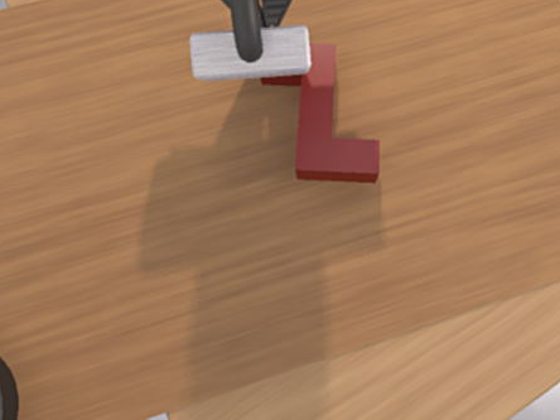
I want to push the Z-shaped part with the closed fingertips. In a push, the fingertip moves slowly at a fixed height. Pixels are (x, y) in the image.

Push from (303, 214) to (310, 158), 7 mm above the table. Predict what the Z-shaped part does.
It slides along with almost no turn.
